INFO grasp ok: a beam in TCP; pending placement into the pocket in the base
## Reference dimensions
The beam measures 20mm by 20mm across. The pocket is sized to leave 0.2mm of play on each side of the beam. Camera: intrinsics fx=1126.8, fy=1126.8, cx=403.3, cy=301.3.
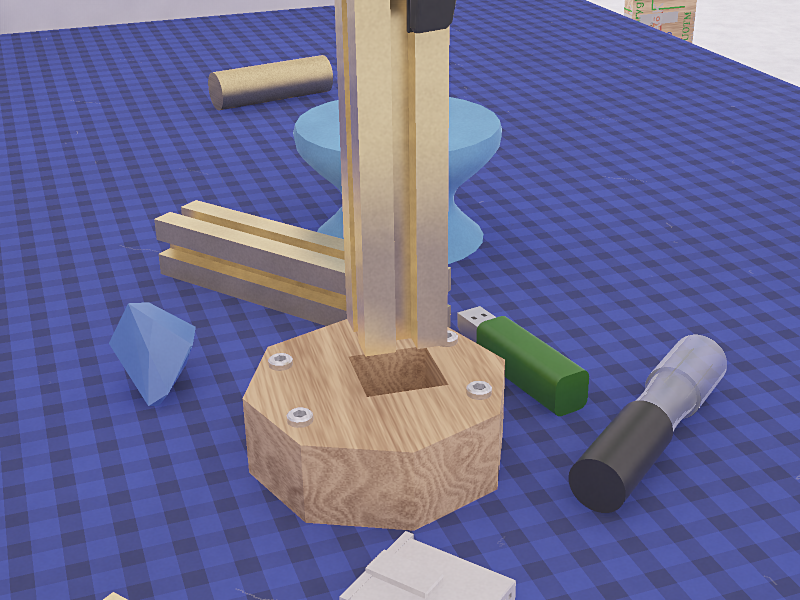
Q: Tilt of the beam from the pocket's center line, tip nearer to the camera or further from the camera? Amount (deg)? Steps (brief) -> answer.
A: If it were straight, the beam would be seen about 62° from end-on
It's seen about 62° from end-on
Its rear end leans 62 - 62 = 0°
Answer: 0°
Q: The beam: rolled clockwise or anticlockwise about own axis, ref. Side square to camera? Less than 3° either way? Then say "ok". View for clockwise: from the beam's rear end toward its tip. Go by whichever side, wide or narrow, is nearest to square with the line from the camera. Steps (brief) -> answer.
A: Across its tip, its midline runs from (355, 336) to (435, 325)
Square to the camera, that would run from (354, 332) to (437, 330)
So it's rolled about 14° anticlockwise
Answer: anticlockwise
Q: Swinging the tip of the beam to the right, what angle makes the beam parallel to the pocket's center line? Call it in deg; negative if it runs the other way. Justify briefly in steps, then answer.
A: Tip at (396, 331)
50 mm back along its center line: (392, 133)
If it were straight, that would be at (392, 133)
The difference has a component of 0.2 px to the left
At about 4.48 px/mm, that's 0.2 / 4.48 = 0.0 mm
Its rear end leans asin(0.0 / 50) = 0° that way
Answer: 0
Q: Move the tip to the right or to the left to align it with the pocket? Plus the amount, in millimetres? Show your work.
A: Tip at (396, 331), pocket at (397, 370)
Gap along the axis ≈ 11.0 mm
Pushed straight in, it lands at (396, 370)
Its miss has a component of 0.6 px to the left
Scale that way ≈ 4.04 px/mm
Offset = 0.6 / 4.04 = 0.1 mm
Answer: right, 0.1 mm
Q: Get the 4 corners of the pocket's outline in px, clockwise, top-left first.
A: (348, 356), (425, 345), (448, 384), (366, 397)
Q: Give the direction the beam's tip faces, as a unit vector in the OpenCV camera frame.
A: [0.01, 0.89, 0.45]
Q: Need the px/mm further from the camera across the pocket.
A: 2.0
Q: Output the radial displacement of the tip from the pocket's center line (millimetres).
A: 0.2 mm
